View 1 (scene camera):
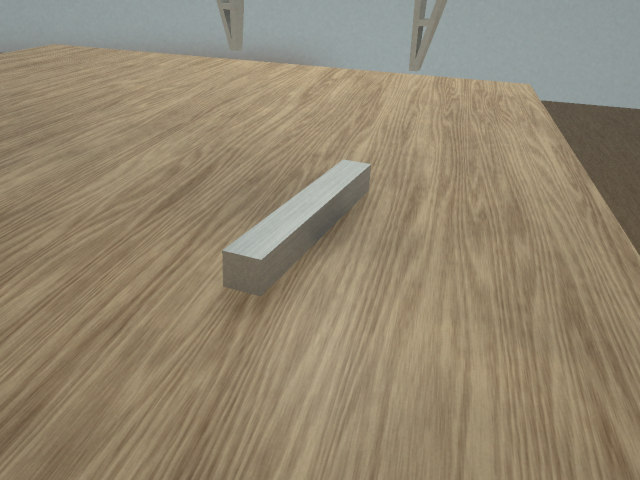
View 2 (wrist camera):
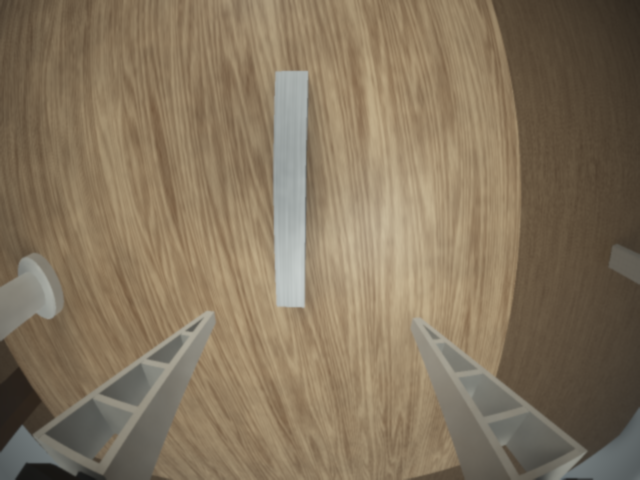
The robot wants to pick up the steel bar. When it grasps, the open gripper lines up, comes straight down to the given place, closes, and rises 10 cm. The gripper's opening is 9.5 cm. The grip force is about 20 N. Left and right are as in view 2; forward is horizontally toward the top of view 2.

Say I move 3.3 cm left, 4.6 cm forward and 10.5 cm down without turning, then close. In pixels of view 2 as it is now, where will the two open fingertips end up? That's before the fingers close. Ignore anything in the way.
(214, 192) and (333, 194)

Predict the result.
It's held firmly, and lifts cleanly.

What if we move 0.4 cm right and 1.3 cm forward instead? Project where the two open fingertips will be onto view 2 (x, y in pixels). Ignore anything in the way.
(218, 294) and (423, 299)

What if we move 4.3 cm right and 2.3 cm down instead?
(305, 296) and (467, 296)

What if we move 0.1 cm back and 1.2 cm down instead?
(223, 305) and (405, 311)

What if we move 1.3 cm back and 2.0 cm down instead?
(229, 317) and (398, 322)
